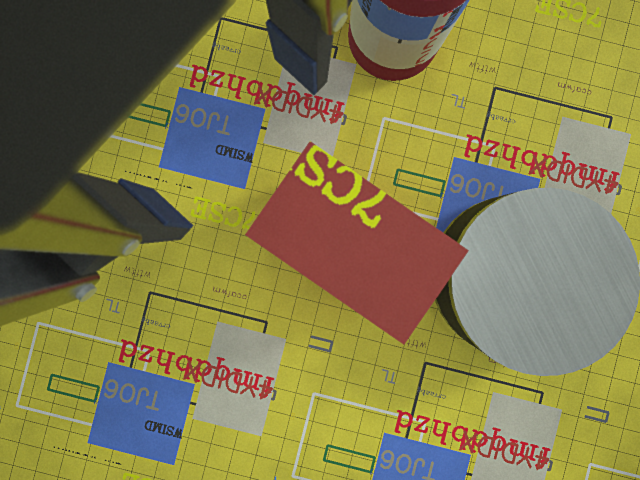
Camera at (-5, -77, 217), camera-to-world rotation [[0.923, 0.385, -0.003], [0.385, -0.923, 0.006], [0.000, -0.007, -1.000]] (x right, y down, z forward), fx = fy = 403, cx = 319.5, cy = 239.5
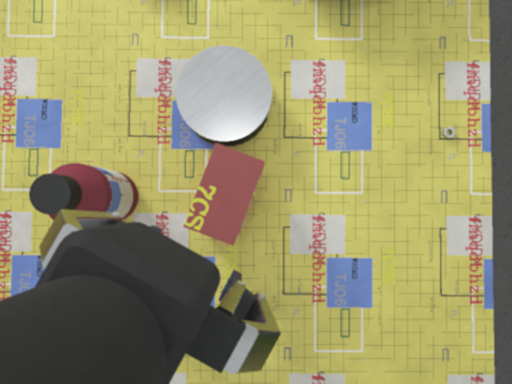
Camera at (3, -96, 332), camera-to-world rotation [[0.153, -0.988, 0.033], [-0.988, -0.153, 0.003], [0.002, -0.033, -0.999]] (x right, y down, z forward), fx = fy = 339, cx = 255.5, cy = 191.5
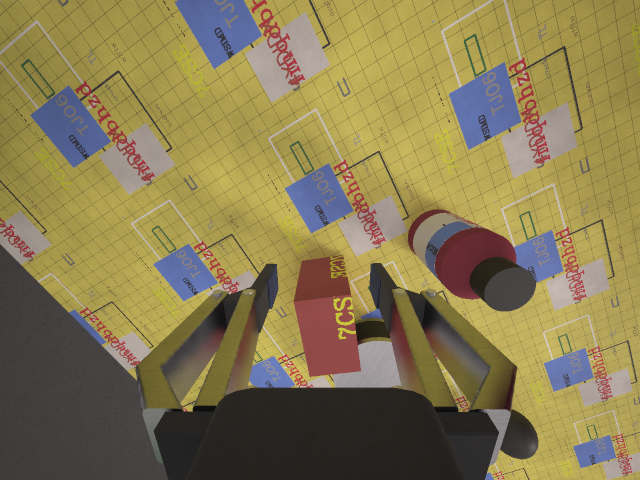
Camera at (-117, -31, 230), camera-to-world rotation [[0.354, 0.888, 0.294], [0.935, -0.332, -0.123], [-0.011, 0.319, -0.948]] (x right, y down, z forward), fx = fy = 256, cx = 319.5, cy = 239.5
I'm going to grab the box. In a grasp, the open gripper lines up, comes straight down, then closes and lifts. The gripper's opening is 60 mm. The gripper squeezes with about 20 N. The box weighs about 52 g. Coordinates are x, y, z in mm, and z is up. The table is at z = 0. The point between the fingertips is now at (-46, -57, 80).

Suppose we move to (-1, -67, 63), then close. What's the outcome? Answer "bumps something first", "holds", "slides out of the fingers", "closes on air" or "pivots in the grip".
holds
